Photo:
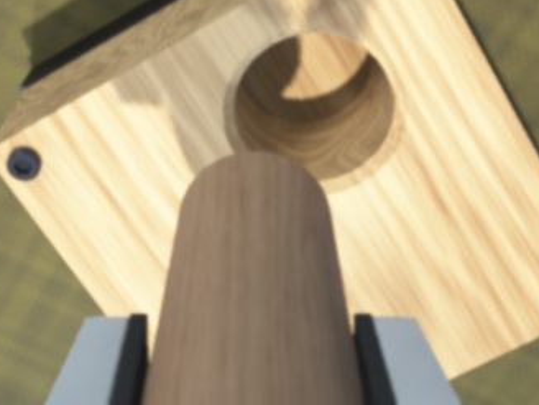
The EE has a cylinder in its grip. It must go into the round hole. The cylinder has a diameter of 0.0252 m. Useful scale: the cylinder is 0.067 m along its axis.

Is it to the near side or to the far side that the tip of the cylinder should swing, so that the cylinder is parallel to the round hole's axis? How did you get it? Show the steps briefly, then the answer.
If it were straight, the cylinder would be seen about 31° from end-on
It's seen about 29° from end-on
Its back end leans 31 - 29 = 2° to the near side, so its tip points to the far side
Final answer: Near side
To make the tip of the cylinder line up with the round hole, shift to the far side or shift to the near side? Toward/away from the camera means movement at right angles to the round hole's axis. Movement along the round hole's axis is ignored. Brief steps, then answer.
Tip at (255, 222), round hole at (314, 113)
Gap along the axis ≈ 20.9 mm
Pushed straight in, it lands at (252, 163)
Its miss has a component of 42.2 px to the far side
Scale that way ≈ 4.91 px/mm
Offset = 42.2 / 4.91 = 8.6 mm
Final answer: Near side
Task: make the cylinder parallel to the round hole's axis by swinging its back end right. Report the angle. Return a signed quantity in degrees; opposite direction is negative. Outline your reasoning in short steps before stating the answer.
Tip at (255, 222)
30 mm back along its center line: (253, 338)
If it were straight, that would be at (259, 346)
The difference has a component of 4.5 px left
At about 7.72 px/mm, that's 4.5 / 7.72 = 0.6 mm
Its back end leans asin(0.6 / 30) = 1° that way, so its tip points right
Final answer: 1
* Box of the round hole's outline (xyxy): [233, 36, 396, 186]
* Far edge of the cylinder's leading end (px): (263, 289)
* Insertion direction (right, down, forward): [0.00, -0.29, 0.96]
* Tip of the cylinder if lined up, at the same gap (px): (326, 166)
